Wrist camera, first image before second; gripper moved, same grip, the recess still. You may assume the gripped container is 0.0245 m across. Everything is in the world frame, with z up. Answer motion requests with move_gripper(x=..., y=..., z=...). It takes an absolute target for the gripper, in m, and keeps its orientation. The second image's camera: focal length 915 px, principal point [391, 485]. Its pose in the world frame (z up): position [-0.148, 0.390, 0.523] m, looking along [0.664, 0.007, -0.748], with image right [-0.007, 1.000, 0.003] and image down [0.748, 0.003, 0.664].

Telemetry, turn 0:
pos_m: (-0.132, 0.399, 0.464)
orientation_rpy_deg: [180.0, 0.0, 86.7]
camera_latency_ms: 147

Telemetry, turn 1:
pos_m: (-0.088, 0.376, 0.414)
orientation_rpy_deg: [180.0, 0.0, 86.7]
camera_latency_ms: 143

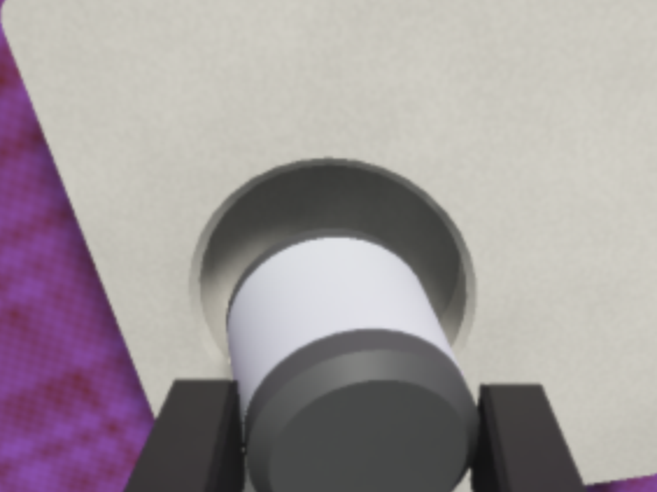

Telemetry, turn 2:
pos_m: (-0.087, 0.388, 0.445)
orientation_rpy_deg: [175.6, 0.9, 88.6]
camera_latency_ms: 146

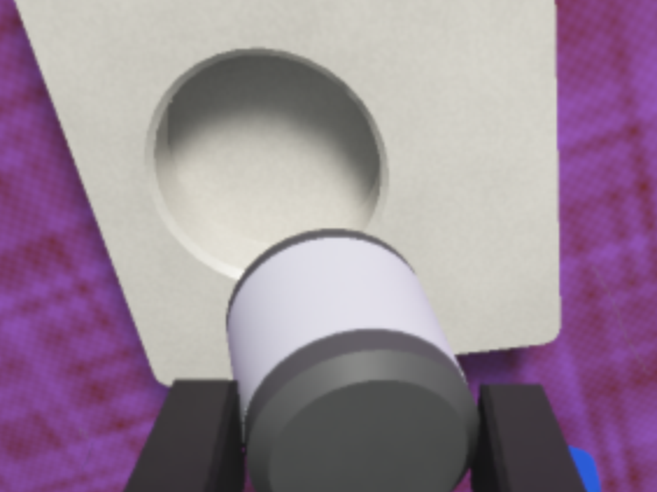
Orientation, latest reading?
[175.6, 0.9, 88.6]
